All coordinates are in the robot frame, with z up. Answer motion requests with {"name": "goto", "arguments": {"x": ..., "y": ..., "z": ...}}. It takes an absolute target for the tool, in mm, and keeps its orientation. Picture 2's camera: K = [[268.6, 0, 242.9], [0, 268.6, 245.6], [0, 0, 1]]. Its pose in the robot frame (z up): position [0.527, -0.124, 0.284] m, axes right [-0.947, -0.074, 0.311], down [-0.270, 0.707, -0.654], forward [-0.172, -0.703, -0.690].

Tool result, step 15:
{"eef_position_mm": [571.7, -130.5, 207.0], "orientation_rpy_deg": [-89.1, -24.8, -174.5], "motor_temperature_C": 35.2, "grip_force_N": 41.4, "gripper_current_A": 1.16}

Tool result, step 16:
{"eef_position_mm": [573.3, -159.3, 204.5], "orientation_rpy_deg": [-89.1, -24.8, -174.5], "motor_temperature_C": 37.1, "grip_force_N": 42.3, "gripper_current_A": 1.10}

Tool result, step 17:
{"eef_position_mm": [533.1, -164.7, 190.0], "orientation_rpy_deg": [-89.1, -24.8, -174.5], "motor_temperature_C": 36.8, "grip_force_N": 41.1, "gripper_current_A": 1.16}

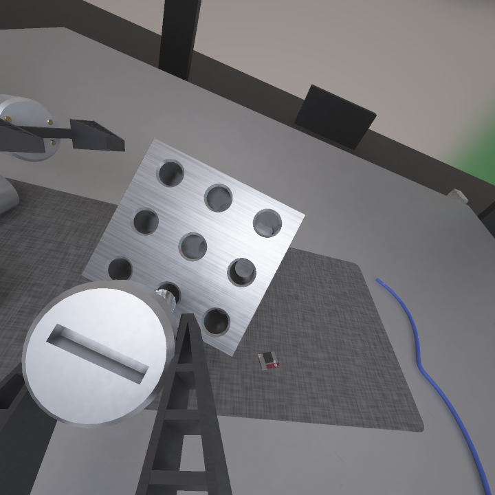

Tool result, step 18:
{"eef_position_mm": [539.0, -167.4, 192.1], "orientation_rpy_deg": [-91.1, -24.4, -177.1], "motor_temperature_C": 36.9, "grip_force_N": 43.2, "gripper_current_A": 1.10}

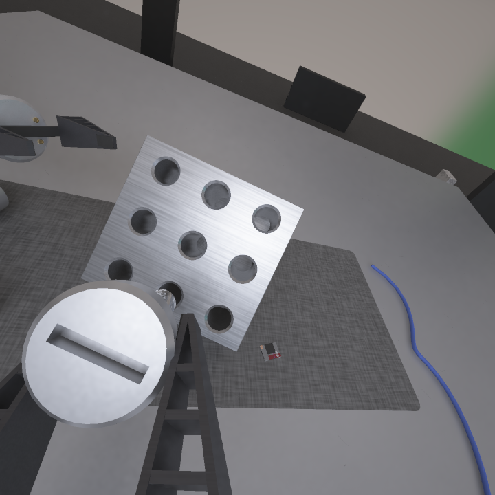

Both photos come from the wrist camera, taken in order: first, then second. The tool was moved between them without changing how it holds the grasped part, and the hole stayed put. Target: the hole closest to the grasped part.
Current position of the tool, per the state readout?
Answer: [539.0, -167.4, 192.1]

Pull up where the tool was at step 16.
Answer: [573.3, -159.3, 204.5]

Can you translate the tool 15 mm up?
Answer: {"name": "goto", "arguments": {"x": 539.0, "y": -167.4, "z": 207.1}}
